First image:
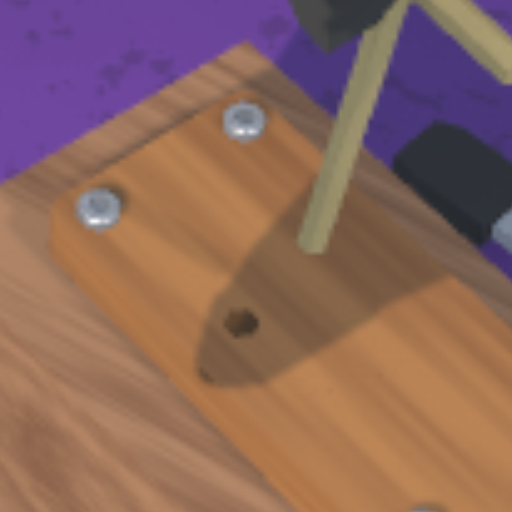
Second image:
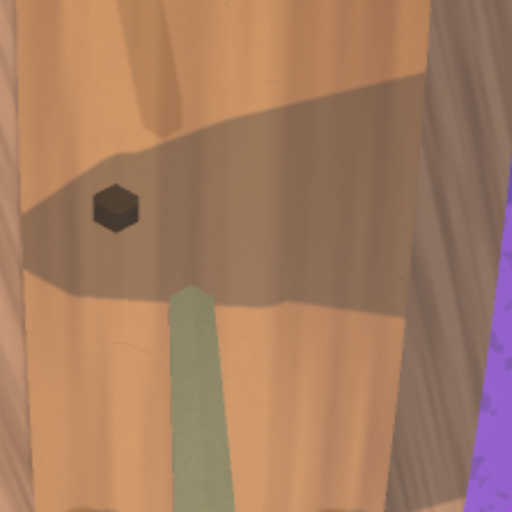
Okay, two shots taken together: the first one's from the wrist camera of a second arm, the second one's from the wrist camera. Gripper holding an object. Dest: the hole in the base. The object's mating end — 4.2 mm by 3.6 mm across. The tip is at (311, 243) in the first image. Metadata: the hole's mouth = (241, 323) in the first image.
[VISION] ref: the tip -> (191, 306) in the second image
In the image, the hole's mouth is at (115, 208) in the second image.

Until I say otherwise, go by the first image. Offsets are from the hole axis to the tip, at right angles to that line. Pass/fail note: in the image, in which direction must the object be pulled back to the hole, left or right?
Left

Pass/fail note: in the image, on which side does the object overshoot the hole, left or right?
Right

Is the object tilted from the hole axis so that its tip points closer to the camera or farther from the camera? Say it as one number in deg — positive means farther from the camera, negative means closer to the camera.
+1

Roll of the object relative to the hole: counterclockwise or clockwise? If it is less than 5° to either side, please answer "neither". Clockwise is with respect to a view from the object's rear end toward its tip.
neither

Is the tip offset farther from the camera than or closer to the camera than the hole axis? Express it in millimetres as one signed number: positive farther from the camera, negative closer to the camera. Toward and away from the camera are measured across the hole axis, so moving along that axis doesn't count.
+4

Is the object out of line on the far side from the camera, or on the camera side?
On the far side from the camera, 4 mm.
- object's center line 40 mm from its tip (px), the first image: (381, 34)
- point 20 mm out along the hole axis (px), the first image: (260, 230)
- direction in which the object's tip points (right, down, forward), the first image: [-0.10, 0.51, 0.85]
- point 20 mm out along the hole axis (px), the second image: (101, 296)
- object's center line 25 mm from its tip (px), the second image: (202, 491)
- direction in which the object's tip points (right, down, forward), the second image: [-0.02, -0.30, 0.95]
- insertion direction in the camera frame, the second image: [0.00, -0.25, 0.97]
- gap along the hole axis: 15 mm
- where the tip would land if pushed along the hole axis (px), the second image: (189, 239)
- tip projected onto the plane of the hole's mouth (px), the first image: (295, 312)

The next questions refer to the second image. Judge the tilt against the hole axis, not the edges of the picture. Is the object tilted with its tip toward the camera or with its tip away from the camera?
It's tilted 3° with its tip toward the camera.

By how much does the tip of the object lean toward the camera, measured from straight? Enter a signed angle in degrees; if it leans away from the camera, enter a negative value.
3°
